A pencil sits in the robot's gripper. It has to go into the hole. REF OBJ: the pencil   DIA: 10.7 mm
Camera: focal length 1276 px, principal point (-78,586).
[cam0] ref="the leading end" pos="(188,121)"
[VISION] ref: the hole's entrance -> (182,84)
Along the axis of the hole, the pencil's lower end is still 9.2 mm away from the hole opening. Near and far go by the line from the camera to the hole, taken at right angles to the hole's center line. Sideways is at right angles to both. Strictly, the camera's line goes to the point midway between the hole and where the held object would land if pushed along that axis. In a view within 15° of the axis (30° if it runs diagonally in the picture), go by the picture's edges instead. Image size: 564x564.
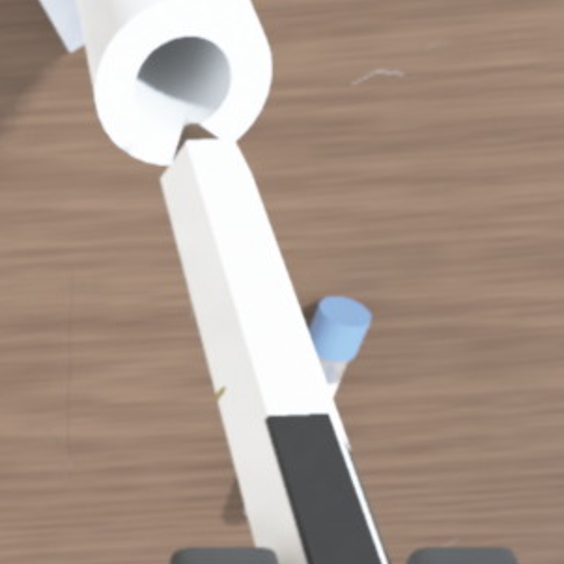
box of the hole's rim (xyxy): [133, 35, 232, 130]
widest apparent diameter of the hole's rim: 104 px
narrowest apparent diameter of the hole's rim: 89 px
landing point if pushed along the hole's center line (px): (178,88)
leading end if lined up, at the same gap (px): (192,117)
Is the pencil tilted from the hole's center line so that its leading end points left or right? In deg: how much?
0°
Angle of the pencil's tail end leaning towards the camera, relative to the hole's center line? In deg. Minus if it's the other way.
0
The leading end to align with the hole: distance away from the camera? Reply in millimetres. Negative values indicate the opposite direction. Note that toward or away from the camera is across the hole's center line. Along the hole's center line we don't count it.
-0.3
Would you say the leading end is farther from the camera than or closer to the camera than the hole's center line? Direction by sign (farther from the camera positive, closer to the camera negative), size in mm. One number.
0.3
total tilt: 0°
